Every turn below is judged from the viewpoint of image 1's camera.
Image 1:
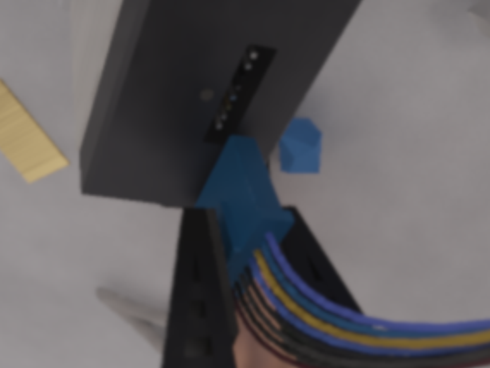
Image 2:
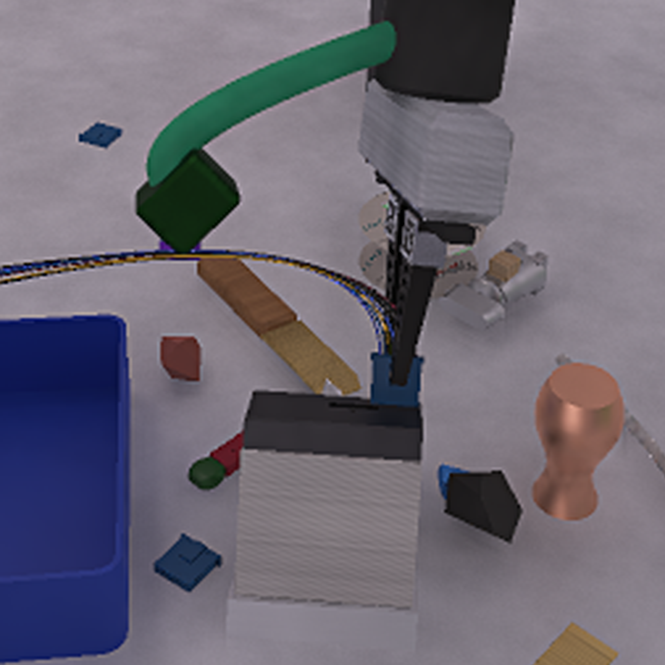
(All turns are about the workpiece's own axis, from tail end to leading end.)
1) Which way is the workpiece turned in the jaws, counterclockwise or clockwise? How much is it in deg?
13.2 degrees clockwise
